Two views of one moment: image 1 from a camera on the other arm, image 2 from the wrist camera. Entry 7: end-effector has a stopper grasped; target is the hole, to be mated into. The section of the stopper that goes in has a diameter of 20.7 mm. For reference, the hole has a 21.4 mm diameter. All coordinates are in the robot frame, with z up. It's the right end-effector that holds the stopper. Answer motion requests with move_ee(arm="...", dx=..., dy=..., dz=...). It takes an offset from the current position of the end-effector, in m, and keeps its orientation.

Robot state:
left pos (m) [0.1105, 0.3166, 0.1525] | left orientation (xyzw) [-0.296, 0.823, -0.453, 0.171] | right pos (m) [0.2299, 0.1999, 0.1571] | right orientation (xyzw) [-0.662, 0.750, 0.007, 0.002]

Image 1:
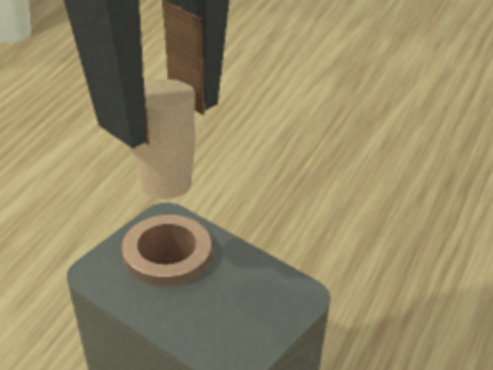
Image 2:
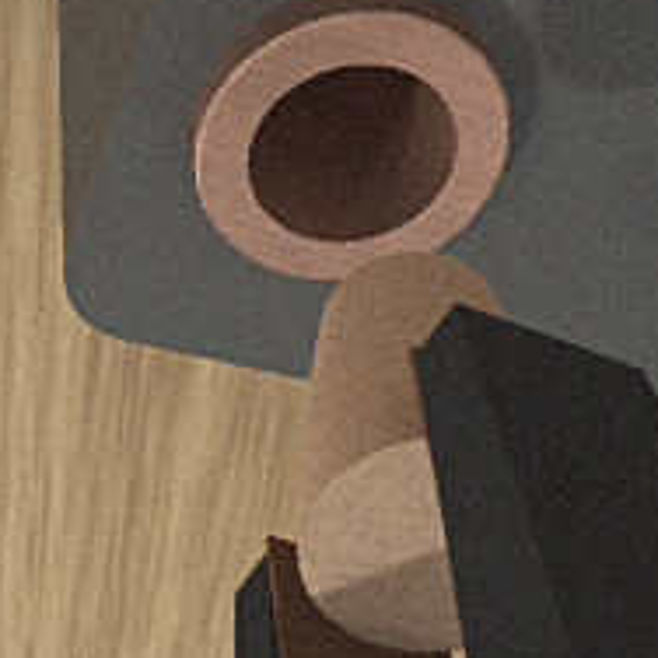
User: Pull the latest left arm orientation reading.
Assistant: [-0.296, 0.823, -0.453, 0.171]

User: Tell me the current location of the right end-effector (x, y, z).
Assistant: [0.2299, 0.1999, 0.1571]
